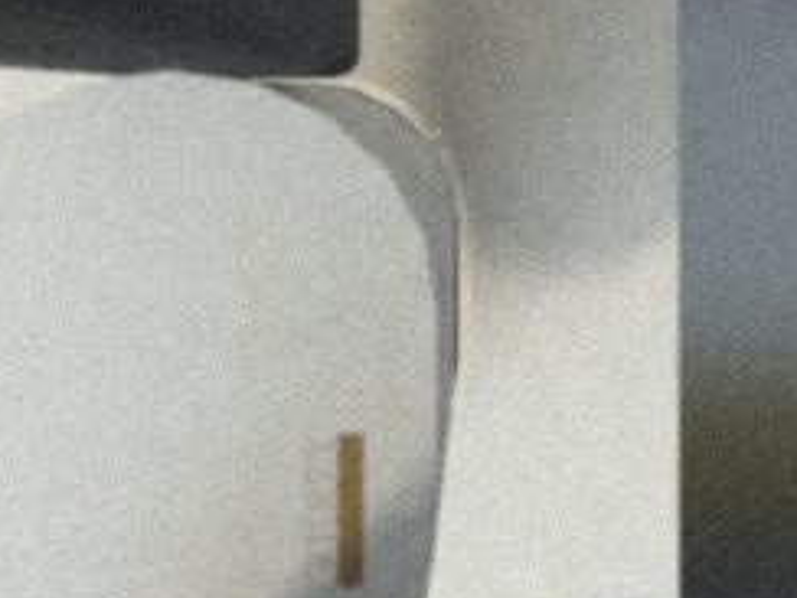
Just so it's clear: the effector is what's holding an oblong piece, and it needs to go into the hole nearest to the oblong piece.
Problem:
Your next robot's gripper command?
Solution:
It's lined up and straight, so slide it straight in.
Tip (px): [288, 314]
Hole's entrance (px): [302, 297]
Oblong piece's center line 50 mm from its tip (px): [185, 423]
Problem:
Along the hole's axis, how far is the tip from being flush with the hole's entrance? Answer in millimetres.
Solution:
Hard to tell from nearly end-on: roughly 6 to 23 mm. A look from the side would settle it.
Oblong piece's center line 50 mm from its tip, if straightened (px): [186, 422]
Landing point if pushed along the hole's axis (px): [303, 298]
